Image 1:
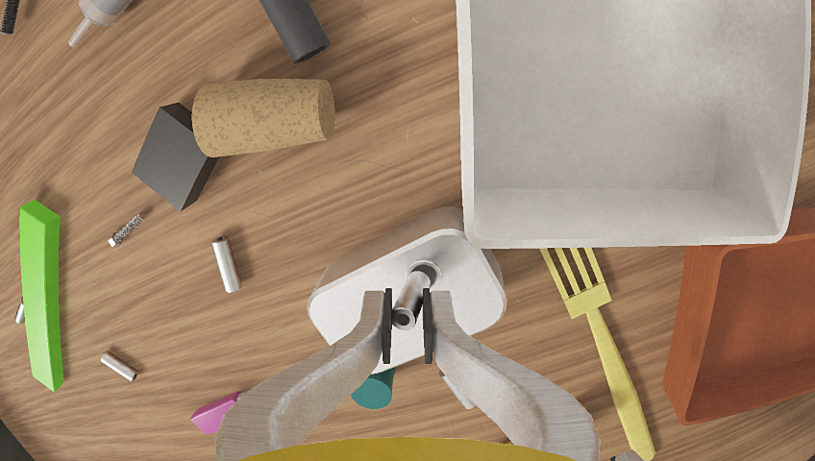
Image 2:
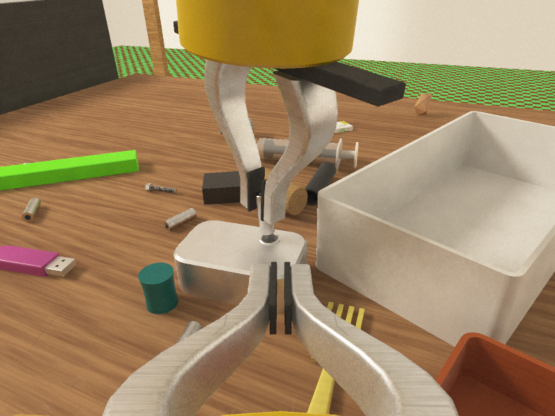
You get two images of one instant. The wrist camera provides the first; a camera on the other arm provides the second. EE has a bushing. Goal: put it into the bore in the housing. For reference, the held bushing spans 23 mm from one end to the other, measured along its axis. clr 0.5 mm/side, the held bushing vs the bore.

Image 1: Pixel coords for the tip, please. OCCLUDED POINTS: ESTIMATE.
(418, 281)
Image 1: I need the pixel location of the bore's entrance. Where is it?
(423, 277)
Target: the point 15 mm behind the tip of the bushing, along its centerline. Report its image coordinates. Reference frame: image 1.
(408, 305)
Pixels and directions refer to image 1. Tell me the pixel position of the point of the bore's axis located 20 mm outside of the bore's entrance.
(419, 308)
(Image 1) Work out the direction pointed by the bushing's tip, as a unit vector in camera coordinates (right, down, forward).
[0.21, -0.38, 0.90]
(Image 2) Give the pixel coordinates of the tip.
(267, 231)
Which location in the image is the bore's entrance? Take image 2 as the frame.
(269, 237)
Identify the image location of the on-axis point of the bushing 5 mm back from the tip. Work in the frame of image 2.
(266, 223)
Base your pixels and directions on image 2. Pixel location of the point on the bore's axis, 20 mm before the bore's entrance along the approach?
(268, 206)
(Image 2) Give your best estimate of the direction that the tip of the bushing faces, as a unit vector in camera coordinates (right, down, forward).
[0.11, 0.90, 0.43]
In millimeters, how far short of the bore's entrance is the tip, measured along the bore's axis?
3.3 mm
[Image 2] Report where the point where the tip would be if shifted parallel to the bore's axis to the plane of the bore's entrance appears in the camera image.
(267, 236)
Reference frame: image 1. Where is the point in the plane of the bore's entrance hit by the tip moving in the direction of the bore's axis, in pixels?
(419, 277)
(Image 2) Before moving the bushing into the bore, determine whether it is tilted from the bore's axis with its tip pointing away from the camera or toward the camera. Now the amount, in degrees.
5.0° toward
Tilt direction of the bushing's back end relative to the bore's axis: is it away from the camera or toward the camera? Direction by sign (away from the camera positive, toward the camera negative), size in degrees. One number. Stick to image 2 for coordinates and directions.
5.0
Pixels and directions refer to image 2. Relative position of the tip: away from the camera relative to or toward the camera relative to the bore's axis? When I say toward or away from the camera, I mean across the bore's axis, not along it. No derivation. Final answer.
away
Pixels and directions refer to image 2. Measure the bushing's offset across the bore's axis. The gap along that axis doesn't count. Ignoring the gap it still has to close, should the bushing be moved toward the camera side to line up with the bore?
Yes
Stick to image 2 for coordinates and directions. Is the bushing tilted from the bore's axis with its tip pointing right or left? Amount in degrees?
4.7° right
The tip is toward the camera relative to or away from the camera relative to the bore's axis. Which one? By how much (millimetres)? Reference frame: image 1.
0.2 mm away
